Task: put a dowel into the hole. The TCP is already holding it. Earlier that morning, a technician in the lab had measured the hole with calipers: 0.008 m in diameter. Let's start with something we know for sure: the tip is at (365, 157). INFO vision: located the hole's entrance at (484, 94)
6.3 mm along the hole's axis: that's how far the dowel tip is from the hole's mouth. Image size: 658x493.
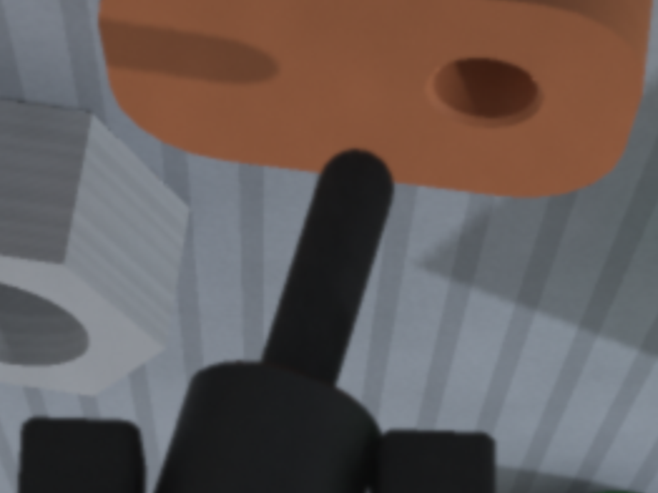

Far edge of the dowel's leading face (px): (364, 166)
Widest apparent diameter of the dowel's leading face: 35 px
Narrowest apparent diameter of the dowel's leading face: 19 px
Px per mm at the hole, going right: 13.1
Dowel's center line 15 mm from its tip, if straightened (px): (338, 338)
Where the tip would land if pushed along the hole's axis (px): (376, 83)

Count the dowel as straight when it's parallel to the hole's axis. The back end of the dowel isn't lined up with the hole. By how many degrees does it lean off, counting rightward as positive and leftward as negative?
-8°

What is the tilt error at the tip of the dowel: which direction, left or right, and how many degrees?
Right, 8°

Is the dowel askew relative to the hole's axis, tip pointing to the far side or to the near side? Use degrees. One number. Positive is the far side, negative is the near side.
1

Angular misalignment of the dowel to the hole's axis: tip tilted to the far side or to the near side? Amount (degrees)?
1 degree to the far side

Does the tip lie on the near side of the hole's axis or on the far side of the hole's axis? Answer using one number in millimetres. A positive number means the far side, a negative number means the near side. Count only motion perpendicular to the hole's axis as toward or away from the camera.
0
